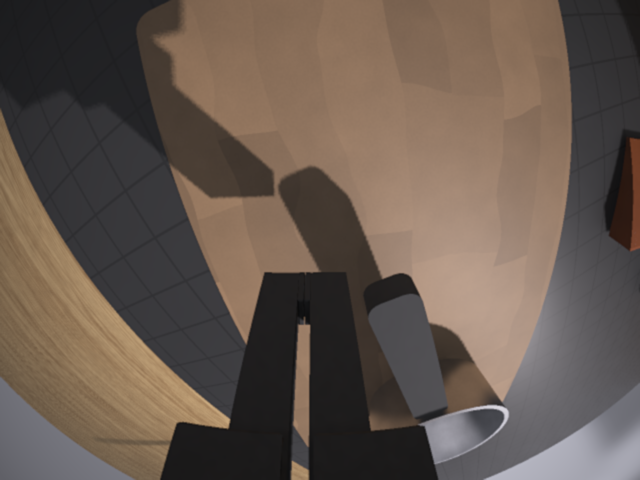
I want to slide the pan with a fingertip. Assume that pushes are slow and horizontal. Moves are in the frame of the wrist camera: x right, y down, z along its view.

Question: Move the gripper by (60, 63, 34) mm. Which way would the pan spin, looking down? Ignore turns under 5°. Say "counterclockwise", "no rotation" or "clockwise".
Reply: clockwise

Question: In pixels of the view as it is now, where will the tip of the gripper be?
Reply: (417, 382)

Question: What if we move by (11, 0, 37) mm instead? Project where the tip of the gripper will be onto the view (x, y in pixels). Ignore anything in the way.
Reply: (330, 272)

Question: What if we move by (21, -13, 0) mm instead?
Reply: (362, 249)

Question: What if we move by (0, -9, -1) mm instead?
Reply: (305, 260)
